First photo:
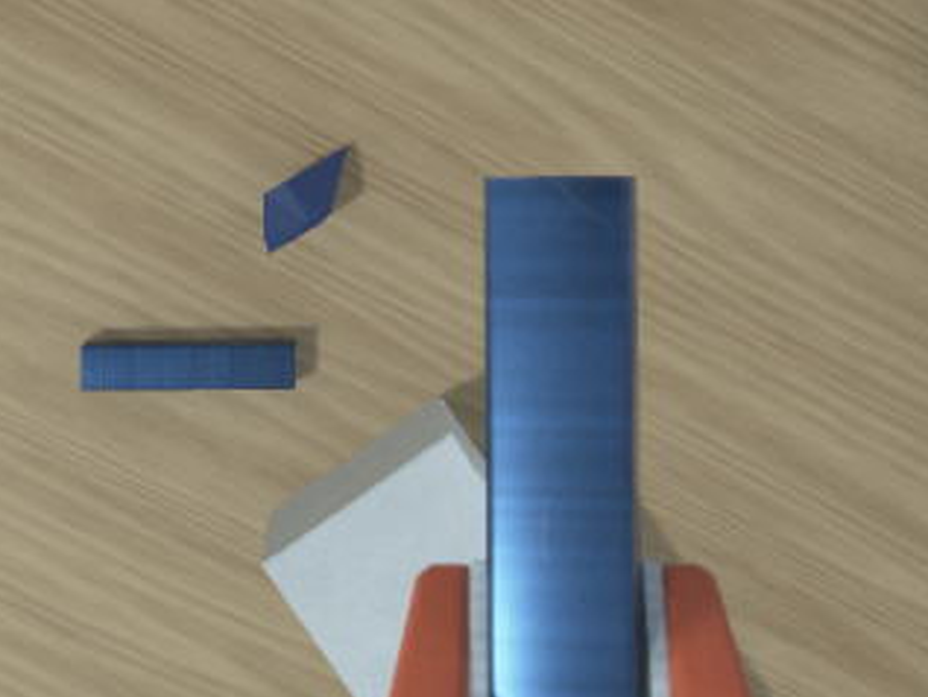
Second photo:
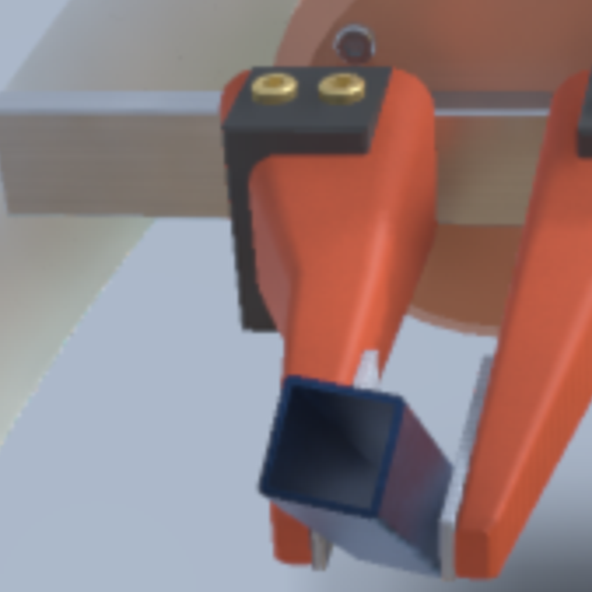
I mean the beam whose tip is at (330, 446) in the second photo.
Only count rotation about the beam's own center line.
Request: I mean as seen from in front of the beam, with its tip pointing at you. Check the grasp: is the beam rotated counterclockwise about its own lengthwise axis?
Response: No
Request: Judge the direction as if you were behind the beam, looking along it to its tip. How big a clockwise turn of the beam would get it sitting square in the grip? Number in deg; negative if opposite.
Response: 8.3
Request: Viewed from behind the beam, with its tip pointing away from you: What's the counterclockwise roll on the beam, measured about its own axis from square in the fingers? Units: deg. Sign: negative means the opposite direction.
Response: 8.3
